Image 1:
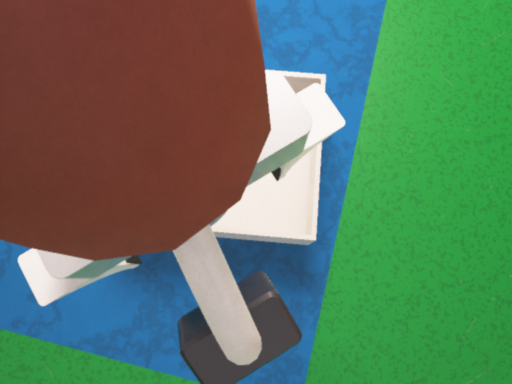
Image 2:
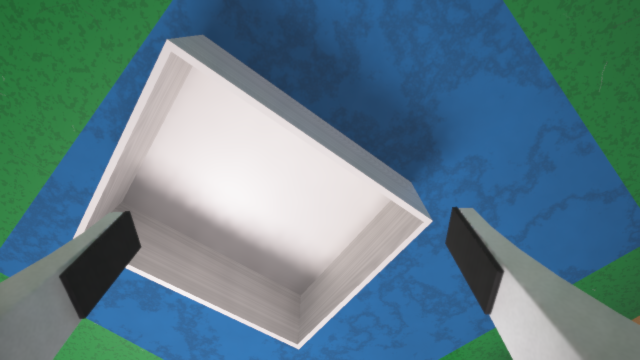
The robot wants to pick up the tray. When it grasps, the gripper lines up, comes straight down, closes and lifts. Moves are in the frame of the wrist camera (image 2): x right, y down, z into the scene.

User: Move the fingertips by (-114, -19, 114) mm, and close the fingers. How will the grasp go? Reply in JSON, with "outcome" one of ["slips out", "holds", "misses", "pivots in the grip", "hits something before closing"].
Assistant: {"outcome": "holds"}
